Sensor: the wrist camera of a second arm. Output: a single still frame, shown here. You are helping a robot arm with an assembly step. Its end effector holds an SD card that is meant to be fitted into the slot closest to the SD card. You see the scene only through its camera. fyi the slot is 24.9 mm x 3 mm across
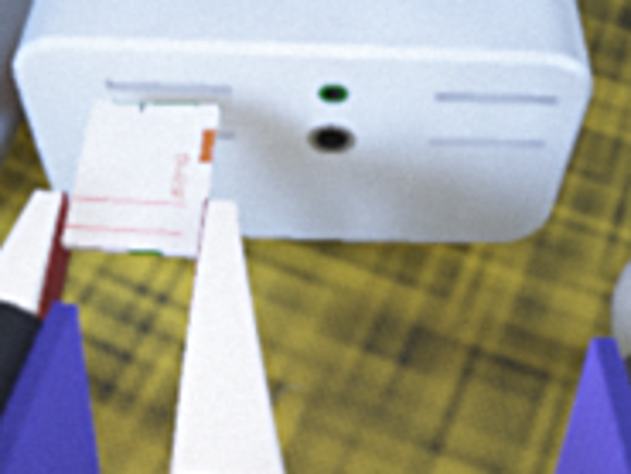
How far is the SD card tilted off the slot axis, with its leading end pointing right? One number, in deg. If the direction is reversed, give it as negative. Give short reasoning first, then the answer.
Leading end at [156, 106]
30 mm back along its center line: [133, 240]
If it were straight, that would be at [133, 240]
The difference has a component of 0.0 px left
At about 5.86 px/mm, that's 0.0 / 5.86 = 0.0 mm
Its rear end leans asin(0.0 / 30) = 0° that way
=> 0

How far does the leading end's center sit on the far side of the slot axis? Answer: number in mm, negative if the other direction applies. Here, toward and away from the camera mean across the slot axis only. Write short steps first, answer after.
Leading end at [156, 106], slot at [168, 88]
Gap along the axis ≈ 5.9 mm
Pushed straight in, it lands at [161, 82]
Its miss has a component of 4.1 px toward the camera
Scale that way ≈ 3.34 px/mm
Offset = 4.1 / 3.34 = 1.2 mm
=> -1.2
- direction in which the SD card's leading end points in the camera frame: [0.02, -0.73, 0.68]
